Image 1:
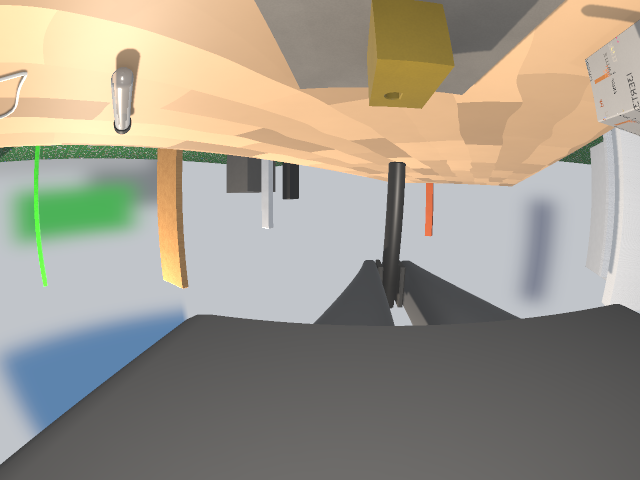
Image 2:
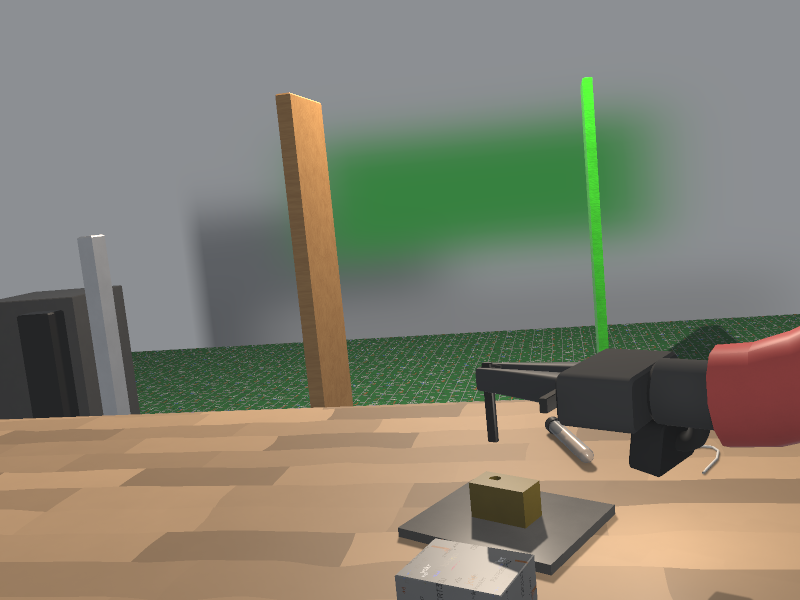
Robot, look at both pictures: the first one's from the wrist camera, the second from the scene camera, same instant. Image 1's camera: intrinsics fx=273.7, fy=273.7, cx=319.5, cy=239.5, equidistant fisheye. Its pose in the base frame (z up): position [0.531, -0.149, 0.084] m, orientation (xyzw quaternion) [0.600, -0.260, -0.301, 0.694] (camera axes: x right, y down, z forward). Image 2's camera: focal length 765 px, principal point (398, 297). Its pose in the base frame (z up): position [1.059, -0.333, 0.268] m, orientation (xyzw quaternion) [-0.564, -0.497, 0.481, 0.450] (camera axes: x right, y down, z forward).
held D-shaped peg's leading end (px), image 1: (398, 162)
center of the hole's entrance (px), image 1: (394, 96)
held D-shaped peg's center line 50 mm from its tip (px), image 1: (390, 276)
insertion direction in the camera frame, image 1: [0.00, -0.99, -0.15]
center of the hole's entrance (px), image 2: (495, 478)
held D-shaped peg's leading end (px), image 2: (493, 441)
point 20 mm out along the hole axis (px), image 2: (493, 454)
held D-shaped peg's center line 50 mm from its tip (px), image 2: (488, 379)
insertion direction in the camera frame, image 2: [0.10, 0.99, 0.13]
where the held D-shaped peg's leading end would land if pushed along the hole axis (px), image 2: (496, 478)
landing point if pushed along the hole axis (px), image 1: (396, 95)
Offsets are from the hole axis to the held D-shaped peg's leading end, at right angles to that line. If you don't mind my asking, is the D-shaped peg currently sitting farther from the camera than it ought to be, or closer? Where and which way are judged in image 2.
closer
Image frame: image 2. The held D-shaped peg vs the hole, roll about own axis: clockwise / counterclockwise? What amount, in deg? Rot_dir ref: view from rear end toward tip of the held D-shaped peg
0°
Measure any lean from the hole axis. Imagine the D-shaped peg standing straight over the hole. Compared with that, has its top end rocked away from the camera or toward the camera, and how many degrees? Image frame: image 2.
Away from the camera, 3 degrees.
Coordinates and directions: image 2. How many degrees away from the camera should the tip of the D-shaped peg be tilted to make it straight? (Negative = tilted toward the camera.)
3°
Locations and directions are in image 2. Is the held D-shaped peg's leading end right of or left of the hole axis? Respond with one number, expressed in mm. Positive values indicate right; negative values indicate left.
1
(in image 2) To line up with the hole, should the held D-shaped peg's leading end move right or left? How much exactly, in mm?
left, 1 mm
